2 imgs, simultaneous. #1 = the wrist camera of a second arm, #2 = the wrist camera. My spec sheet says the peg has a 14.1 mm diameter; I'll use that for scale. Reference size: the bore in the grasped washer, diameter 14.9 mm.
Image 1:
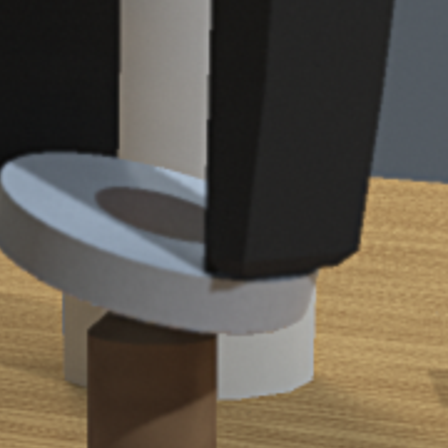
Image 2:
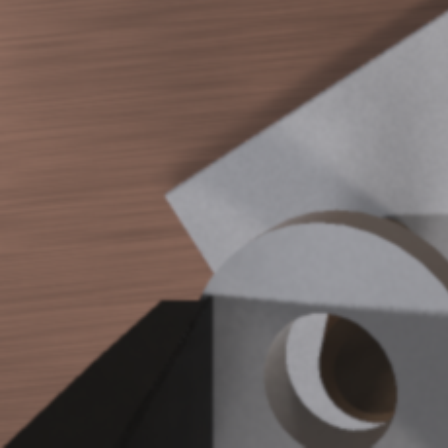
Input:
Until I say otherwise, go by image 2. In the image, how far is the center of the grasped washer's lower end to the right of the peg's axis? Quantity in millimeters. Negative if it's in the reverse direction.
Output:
-3.4

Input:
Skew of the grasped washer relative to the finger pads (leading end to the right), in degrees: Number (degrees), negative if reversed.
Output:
+17.1

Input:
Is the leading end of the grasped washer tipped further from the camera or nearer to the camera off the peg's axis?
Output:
Nearer

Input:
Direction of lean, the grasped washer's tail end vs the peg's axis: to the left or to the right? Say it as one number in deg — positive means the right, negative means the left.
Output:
-16.9

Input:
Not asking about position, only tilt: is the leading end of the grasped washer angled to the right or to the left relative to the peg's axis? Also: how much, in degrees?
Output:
16.9° right

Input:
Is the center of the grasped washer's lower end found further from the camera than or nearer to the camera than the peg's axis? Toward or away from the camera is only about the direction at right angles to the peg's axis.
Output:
Nearer

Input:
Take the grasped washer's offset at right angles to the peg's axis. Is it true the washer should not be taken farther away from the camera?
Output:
No
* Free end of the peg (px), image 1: (153, 314)
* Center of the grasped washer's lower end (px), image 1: (152, 265)
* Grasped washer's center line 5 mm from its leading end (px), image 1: (164, 221)
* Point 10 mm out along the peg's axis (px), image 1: (154, 223)
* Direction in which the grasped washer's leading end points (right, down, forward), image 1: [-0.32, 0.88, 0.35]
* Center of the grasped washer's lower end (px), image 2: (348, 362)
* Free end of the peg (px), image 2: (377, 370)
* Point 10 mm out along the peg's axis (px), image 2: (375, 409)
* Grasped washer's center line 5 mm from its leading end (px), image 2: (331, 381)
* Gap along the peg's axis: 6.1 mm
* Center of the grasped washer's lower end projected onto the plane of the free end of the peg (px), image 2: (350, 341)
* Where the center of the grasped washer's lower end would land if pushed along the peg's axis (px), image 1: (151, 322)
